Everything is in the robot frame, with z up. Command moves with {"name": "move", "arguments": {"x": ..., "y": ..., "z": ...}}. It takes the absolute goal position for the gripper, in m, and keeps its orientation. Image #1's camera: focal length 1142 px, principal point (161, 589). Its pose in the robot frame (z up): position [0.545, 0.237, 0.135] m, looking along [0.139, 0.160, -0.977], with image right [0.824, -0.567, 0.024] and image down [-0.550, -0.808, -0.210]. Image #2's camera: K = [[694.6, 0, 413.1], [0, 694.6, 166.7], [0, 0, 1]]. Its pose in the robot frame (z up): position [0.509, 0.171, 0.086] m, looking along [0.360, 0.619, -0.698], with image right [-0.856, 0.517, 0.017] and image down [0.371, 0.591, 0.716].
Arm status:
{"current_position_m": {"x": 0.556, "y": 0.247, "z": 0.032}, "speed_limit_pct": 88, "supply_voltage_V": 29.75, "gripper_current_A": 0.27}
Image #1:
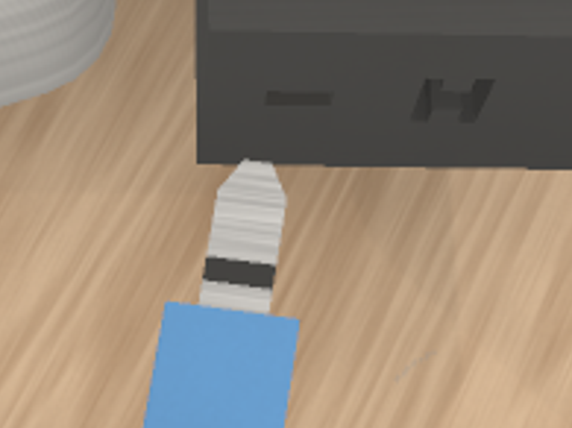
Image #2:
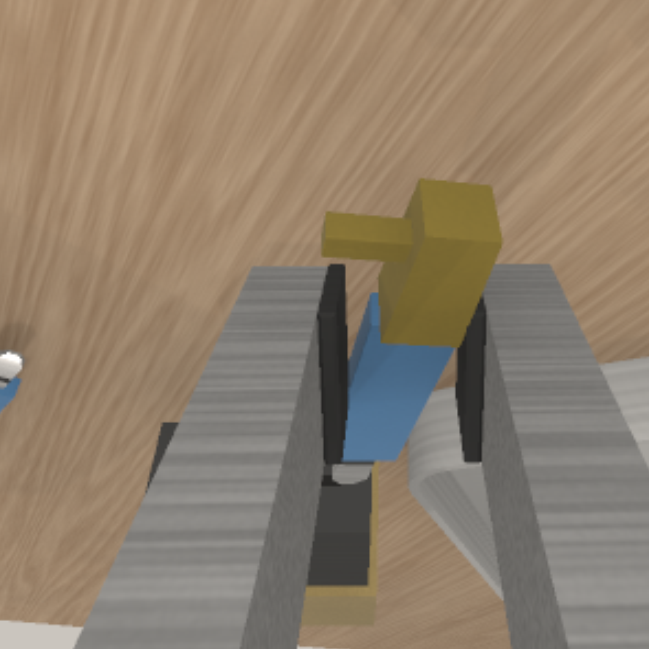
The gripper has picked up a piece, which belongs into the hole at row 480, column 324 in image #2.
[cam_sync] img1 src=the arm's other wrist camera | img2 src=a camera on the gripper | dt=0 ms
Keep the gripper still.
{"name": "move", "arguments": {"x": 0.556, "y": 0.247, "z": 0.032}}
